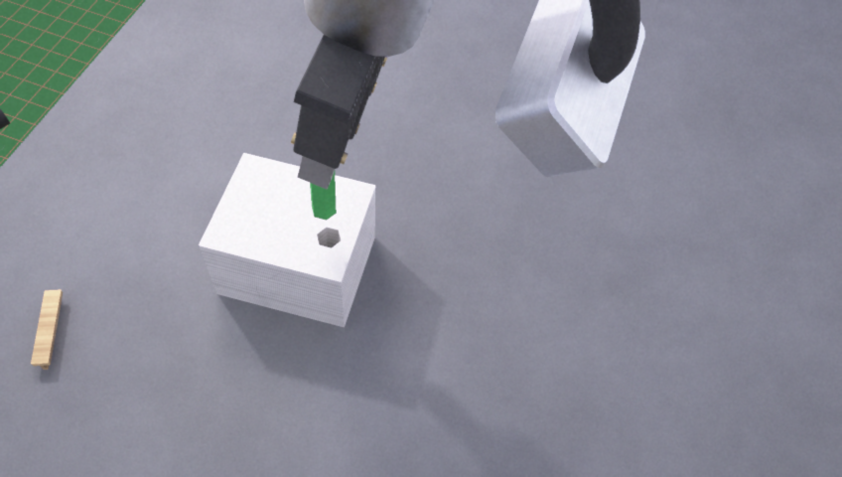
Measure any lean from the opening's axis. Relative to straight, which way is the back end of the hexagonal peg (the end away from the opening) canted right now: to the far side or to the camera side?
Far side
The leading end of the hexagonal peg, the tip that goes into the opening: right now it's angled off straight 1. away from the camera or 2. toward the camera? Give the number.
2
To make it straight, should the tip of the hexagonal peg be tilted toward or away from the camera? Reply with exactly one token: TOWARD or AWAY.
AWAY
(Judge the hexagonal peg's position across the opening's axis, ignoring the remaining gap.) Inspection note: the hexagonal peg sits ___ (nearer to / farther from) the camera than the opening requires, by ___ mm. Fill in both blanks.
Farther from, 2.1 mm
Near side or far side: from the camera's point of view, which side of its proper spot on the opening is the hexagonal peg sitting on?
Far side
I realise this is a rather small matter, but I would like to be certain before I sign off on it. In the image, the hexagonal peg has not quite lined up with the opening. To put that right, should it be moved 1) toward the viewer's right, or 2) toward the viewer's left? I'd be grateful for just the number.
1
